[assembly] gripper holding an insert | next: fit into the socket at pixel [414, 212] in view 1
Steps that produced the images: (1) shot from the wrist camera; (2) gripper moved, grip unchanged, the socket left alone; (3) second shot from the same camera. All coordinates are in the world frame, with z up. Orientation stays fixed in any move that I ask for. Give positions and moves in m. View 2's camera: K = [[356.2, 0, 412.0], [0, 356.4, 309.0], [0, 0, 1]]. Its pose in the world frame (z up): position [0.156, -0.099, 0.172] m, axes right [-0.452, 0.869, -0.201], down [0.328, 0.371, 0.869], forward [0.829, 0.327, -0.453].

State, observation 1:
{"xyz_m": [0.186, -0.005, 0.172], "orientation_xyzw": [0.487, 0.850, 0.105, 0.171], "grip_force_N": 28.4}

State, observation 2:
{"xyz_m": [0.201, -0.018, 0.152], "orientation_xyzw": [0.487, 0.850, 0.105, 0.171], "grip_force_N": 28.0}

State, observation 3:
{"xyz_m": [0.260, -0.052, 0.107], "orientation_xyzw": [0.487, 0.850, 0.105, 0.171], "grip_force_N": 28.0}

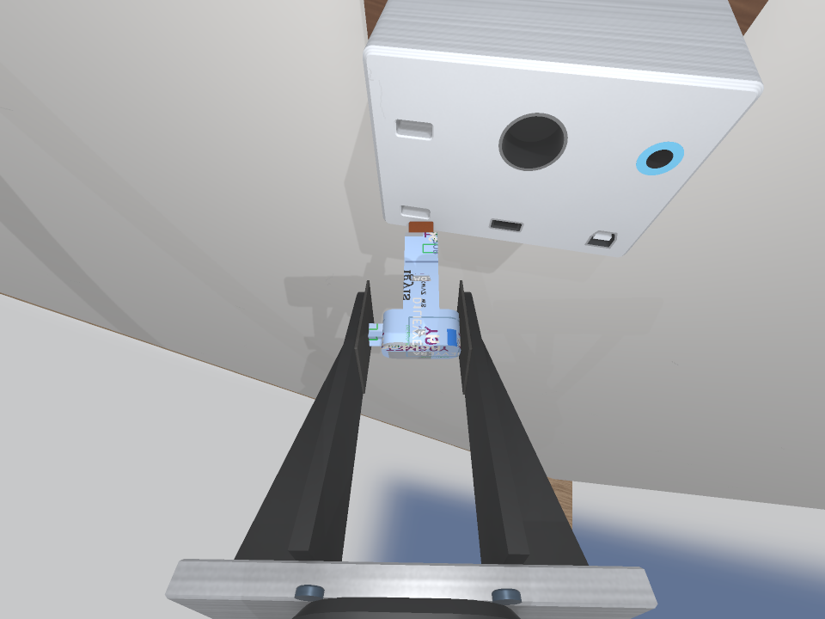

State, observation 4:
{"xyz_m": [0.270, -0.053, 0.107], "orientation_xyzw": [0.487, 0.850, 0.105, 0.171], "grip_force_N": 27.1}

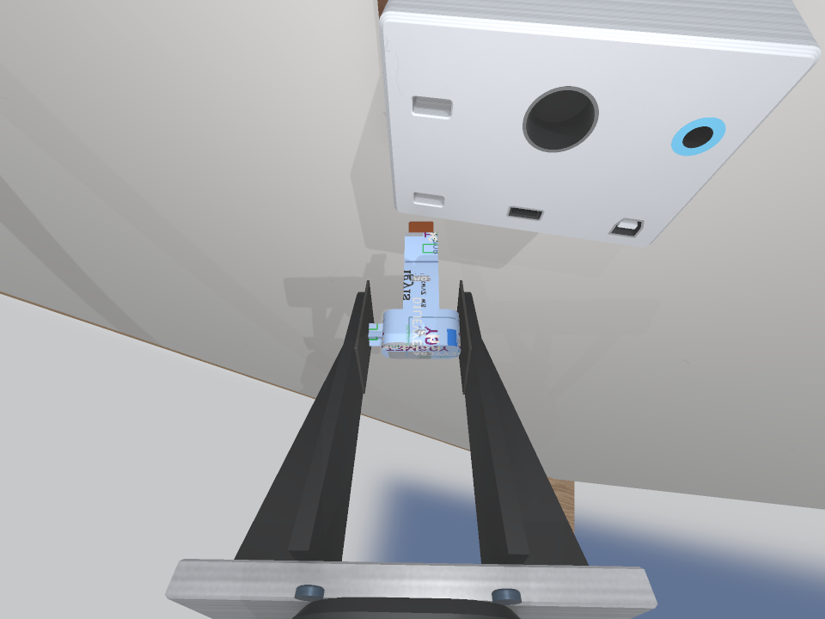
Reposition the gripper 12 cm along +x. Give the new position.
[0.390, -0.053, 0.107]
